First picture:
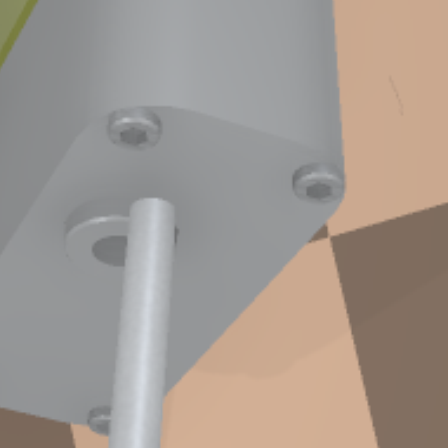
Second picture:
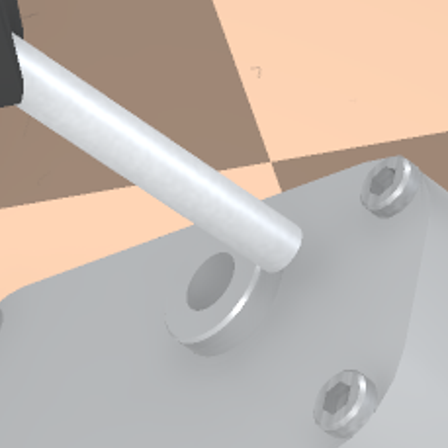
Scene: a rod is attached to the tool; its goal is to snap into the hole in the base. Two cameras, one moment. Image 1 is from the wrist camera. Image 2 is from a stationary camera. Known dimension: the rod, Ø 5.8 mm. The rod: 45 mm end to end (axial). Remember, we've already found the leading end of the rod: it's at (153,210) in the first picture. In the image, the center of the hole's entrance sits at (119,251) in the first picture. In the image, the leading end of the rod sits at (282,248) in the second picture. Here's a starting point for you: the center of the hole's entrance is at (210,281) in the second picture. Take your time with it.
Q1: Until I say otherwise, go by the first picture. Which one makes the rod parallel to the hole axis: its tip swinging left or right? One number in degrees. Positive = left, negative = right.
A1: +1.4
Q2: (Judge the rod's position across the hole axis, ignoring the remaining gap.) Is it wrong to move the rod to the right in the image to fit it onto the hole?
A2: Yes
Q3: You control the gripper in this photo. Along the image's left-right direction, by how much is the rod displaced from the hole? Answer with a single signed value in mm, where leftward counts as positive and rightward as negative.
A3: -4.0 mm
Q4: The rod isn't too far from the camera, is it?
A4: No, it isn't.
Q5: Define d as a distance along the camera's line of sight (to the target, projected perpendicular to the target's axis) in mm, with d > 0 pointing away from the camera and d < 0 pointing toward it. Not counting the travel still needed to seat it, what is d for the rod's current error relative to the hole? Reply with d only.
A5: -11.4
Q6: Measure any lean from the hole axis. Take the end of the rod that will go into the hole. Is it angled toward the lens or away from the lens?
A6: Toward the lens
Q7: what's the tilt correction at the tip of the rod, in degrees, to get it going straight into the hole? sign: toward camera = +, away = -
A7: -2.3°
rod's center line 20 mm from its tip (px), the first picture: (141,358)
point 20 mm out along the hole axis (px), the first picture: (109,391)
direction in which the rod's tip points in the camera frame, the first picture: [0.07, -0.72, 0.69]
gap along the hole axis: 1.1 mm
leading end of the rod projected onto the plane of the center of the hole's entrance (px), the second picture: (289,253)
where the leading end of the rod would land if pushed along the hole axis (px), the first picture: (153,203)
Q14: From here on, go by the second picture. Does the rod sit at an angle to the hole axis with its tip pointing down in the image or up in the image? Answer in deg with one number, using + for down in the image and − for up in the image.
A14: -1.1
